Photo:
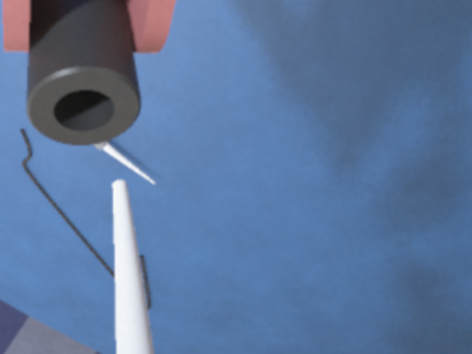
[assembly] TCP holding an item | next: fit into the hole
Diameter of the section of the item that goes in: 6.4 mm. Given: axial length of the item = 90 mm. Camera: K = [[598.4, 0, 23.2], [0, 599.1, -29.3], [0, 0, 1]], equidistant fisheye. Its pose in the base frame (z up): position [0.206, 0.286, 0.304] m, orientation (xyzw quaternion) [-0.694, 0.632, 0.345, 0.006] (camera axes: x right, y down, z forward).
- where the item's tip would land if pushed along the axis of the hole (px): (109, 83)
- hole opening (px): (84, 111)
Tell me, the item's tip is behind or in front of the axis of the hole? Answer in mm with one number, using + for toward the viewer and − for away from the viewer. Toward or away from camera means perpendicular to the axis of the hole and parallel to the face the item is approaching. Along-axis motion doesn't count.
4
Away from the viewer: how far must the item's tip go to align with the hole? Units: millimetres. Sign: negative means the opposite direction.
4
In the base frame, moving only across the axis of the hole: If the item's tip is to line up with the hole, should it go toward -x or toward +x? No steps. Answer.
-x
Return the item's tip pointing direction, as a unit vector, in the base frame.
[0.10, 0.46, -0.88]
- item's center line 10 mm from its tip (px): (128, 279)
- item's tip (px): (119, 184)
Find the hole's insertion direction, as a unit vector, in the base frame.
[0.10, 0.46, -0.88]
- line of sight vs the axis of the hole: 47°
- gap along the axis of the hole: 13 mm
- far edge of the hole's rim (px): (86, 131)
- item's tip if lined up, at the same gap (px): (89, 209)
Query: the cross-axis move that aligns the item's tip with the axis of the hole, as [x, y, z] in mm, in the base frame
[-4.2, 2.5, 0.8]
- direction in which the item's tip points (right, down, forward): [0.02, -0.56, 0.83]
